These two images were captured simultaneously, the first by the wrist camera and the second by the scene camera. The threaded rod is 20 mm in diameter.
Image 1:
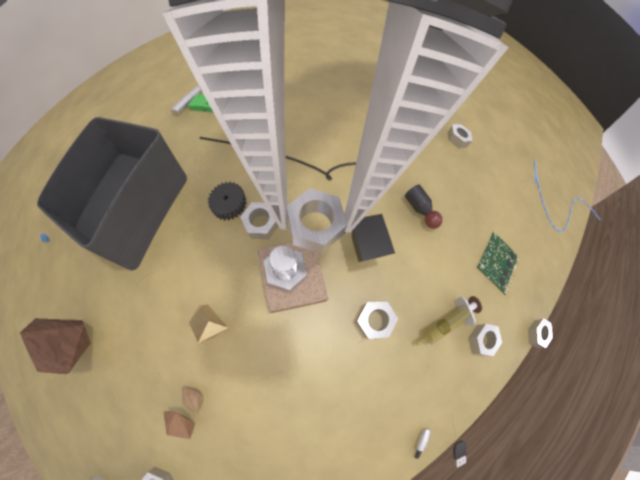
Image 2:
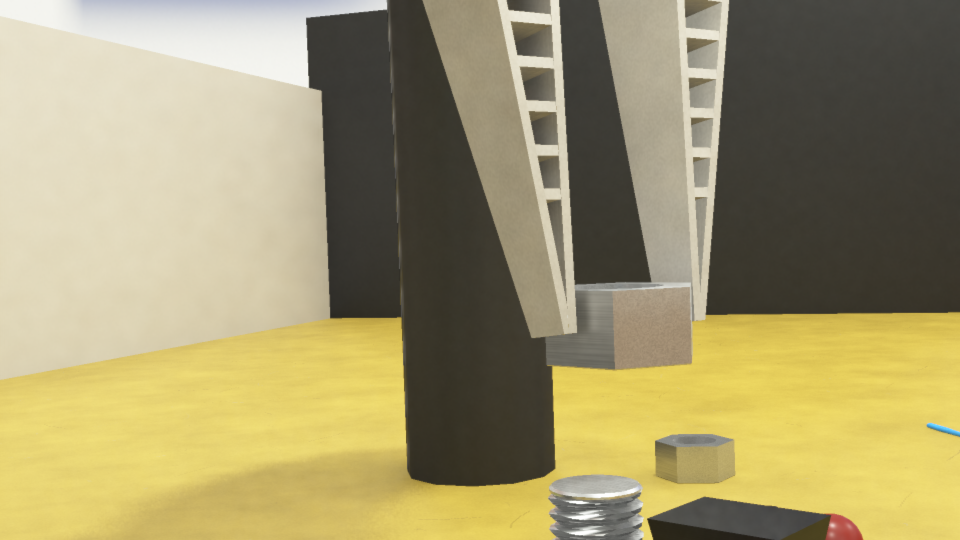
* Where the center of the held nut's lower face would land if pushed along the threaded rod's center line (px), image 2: [624, 458]
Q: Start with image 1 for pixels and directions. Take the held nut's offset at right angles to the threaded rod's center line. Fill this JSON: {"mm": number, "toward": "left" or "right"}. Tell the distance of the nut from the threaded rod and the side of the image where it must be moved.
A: {"mm": 23, "toward": "left"}
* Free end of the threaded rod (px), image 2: [595, 484]
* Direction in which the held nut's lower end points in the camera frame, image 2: [0.03, 1.00, 0.03]
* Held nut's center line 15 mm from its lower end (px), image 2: [619, 295]
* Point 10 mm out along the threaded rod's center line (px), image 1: [281, 254]
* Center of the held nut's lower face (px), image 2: [621, 360]
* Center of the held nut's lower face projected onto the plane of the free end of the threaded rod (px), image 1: [313, 238]
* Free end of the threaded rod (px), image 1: [282, 258]
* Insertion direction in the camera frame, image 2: [0.03, 1.00, 0.03]
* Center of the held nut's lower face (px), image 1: [315, 226]
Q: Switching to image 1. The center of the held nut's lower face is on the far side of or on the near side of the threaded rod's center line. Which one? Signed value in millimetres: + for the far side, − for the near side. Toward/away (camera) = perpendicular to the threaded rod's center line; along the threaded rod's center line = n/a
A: 13
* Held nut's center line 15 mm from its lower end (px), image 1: [316, 216]
